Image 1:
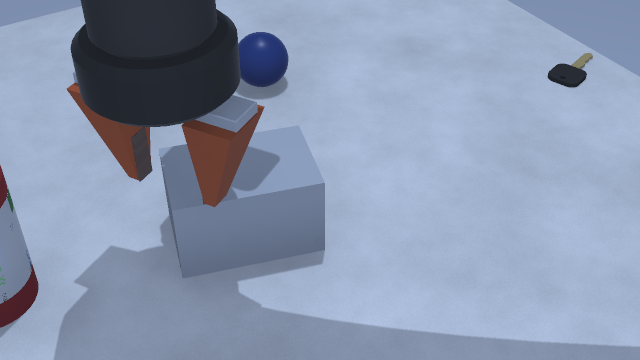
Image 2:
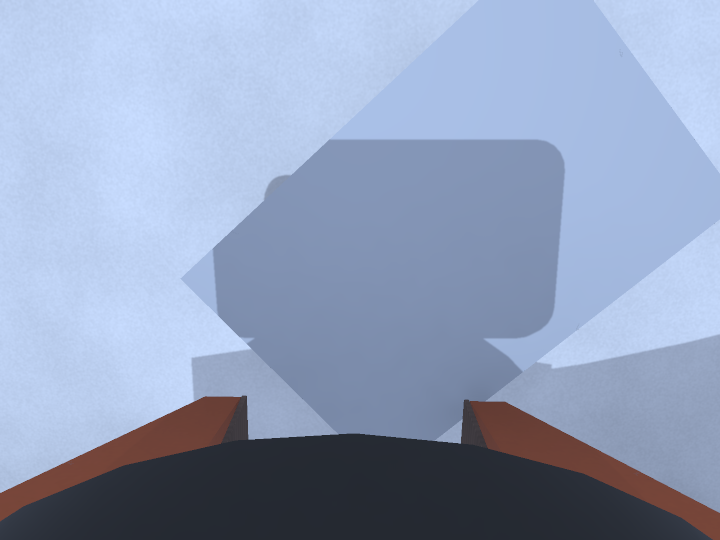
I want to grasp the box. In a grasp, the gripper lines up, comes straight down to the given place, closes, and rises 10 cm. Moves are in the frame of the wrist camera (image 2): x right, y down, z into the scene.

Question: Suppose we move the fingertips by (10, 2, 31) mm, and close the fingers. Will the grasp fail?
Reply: Yes.

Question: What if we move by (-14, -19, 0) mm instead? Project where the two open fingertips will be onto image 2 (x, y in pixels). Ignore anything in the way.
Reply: (167, 313) and (381, 317)

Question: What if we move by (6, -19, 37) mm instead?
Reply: (303, 301) and (458, 304)

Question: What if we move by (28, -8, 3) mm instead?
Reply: (409, 373) and (615, 377)

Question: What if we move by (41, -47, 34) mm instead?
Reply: (454, 182) and (613, 185)
